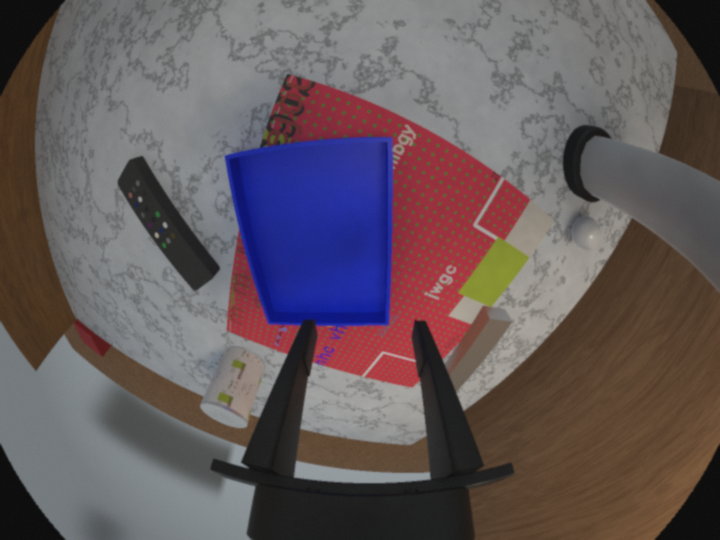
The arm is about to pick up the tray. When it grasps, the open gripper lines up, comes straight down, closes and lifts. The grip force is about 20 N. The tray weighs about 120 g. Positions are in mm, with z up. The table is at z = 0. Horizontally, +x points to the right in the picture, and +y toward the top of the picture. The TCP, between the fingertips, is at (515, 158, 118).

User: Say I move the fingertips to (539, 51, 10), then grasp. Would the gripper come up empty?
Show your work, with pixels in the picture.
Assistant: Open fingertips: (358, 327) and (407, 327)
Their height above the table: 10 mm
Way in: clear.
Between the pads: nothing. They close 7 mm to the side of it.
Answer: Yes.
